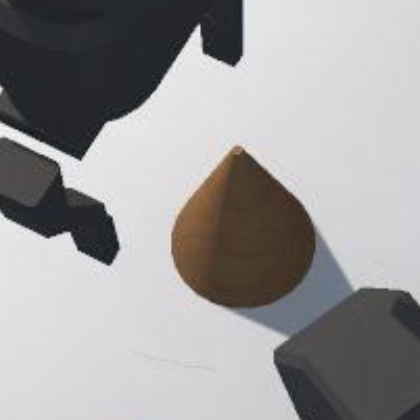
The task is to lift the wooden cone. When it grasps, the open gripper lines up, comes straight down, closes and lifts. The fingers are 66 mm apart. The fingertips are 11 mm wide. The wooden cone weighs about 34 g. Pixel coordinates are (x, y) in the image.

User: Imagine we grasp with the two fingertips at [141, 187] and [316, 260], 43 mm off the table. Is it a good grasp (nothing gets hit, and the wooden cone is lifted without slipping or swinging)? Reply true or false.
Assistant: false
